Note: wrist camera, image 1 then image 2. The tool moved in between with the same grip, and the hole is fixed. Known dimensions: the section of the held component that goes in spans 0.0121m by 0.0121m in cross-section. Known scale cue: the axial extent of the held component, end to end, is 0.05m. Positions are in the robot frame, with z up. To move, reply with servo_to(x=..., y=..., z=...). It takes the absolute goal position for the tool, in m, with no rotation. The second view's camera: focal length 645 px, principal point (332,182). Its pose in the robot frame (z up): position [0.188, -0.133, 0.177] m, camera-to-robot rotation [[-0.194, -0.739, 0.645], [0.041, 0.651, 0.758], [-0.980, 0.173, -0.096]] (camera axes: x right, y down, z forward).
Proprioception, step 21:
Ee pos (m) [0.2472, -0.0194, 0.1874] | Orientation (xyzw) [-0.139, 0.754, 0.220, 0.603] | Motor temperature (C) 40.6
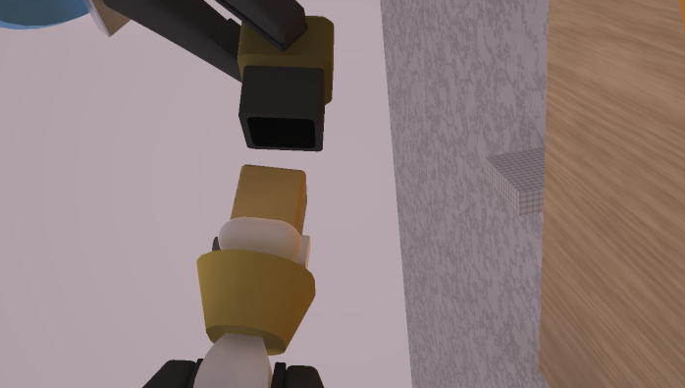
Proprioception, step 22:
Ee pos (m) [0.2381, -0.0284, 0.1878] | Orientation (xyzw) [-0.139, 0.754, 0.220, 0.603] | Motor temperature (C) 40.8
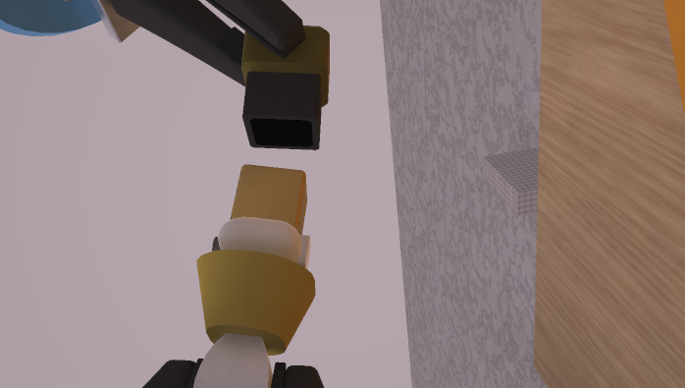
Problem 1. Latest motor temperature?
40.8 C

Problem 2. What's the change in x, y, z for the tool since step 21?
[-0.0091, -0.0090, 0.0004]

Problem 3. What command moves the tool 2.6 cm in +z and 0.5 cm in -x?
servo_to(x=0.2331, y=-0.0284, z=0.2138)
